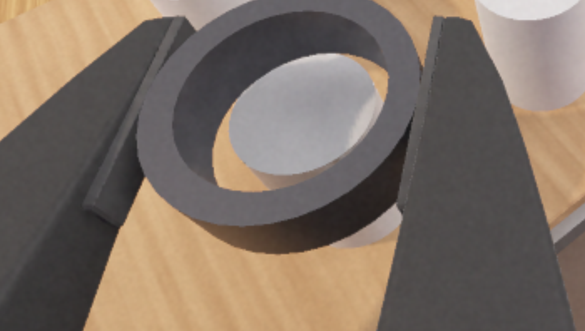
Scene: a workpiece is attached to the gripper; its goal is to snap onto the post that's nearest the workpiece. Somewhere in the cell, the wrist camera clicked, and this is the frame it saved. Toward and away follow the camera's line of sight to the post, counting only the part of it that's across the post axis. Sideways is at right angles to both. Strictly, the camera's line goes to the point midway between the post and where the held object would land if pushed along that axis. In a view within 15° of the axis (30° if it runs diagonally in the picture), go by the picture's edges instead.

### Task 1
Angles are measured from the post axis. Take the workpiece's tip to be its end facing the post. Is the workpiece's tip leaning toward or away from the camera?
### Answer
It's leaning away from the camera.
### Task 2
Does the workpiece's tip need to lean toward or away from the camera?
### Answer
It needs to lean toward the camera.
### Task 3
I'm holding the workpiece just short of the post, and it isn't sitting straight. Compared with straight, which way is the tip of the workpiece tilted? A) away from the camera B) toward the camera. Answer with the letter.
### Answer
A
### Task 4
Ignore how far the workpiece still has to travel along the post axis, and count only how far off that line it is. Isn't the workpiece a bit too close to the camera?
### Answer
Yes
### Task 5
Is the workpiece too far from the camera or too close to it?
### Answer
Too close to the camera, by 7.6 mm.
